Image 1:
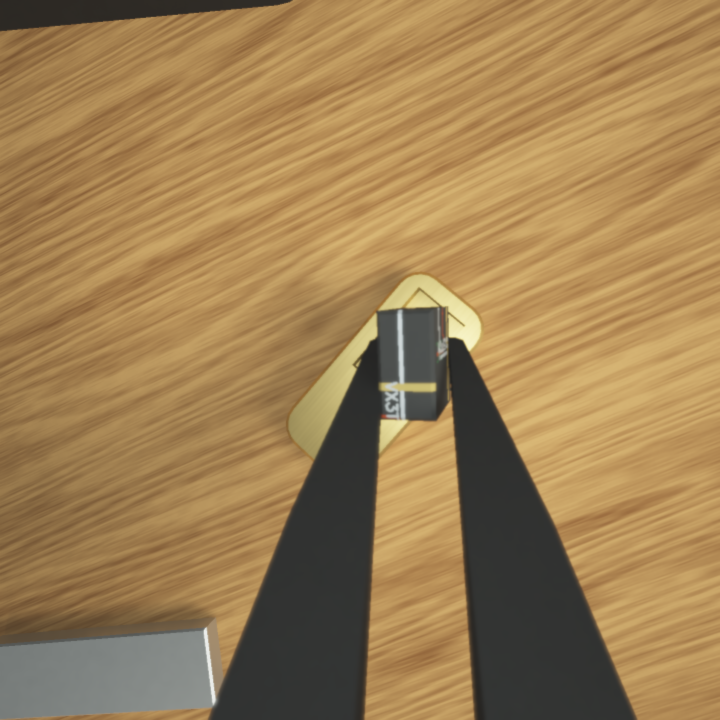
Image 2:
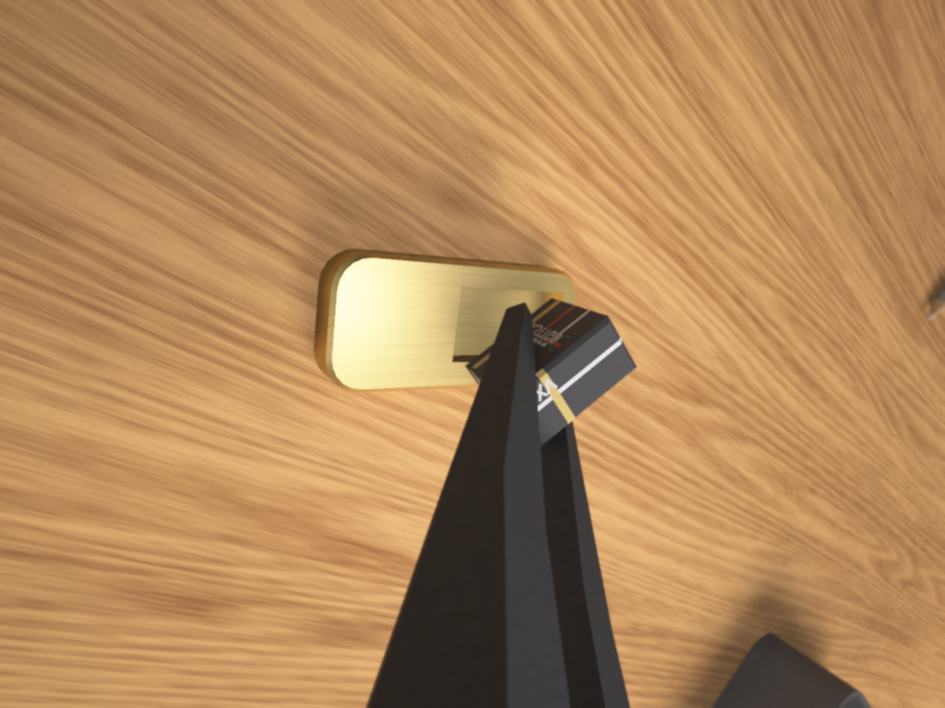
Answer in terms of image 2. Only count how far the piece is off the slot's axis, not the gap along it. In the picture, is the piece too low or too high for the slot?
It's too low in the picture.

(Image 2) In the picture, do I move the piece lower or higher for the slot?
Move it higher in the picture.

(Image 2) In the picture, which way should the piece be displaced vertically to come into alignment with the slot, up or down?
Up

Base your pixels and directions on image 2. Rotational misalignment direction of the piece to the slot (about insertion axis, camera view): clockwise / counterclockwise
counterclockwise

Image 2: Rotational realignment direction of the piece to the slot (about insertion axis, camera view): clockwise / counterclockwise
clockwise

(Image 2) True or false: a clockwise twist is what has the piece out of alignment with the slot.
False

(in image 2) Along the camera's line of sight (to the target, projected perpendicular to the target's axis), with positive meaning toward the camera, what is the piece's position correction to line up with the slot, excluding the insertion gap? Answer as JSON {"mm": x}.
{"mm": 3.0}

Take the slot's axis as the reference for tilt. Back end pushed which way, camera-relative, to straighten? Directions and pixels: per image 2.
Away from the camera.
